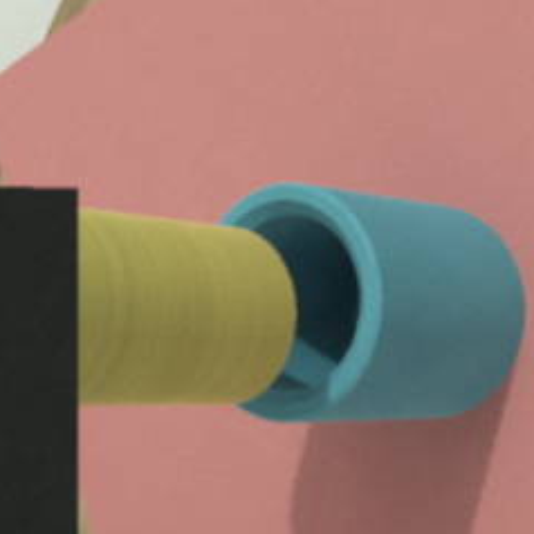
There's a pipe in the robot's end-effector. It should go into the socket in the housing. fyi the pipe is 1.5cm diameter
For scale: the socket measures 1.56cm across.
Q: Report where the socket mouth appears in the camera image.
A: (279, 301)

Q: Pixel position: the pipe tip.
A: (225, 315)

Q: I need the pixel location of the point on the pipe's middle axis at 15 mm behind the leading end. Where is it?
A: (99, 308)

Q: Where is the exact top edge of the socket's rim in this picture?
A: (284, 213)

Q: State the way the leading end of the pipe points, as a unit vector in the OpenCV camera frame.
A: [0.66, 0.09, 0.75]

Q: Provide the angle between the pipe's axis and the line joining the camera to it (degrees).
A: 40°

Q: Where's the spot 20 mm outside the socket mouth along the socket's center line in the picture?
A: (121, 292)

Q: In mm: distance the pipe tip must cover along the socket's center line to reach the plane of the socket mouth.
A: 7.3 mm

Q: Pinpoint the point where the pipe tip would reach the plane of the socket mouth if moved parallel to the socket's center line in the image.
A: (278, 318)

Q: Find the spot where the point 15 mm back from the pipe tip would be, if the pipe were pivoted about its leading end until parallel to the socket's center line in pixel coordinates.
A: (99, 309)
